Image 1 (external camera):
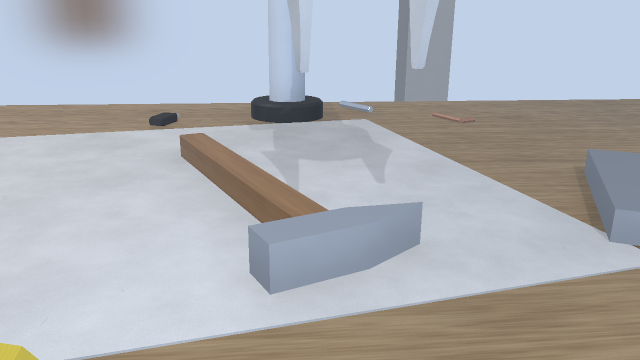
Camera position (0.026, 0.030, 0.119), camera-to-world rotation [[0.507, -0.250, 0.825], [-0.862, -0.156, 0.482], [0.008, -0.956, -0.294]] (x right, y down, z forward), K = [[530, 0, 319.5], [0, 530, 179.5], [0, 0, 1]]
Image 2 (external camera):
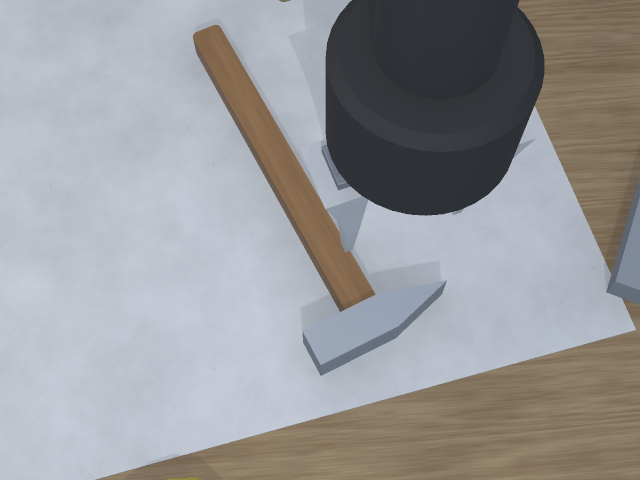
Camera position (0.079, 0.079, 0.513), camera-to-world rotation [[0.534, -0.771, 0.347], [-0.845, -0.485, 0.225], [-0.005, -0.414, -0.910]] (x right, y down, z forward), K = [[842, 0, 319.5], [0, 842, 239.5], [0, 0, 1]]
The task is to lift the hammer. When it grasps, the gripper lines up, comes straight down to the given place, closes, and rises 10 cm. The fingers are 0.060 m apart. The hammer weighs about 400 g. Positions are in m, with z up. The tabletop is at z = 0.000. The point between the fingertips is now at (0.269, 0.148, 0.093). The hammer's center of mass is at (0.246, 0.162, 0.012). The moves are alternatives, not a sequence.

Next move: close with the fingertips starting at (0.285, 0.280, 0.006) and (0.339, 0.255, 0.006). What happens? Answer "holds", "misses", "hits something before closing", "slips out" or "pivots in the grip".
pivots in the grip

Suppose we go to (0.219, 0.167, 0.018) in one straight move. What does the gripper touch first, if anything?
The hammer

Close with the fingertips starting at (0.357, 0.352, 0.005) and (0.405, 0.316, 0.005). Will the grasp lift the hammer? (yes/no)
no

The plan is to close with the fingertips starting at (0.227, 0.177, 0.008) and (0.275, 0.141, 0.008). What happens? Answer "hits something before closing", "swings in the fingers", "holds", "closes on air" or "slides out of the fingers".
holds

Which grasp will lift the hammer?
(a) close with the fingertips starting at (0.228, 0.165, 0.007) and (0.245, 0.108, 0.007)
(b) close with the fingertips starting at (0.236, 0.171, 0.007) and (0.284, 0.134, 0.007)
(b)
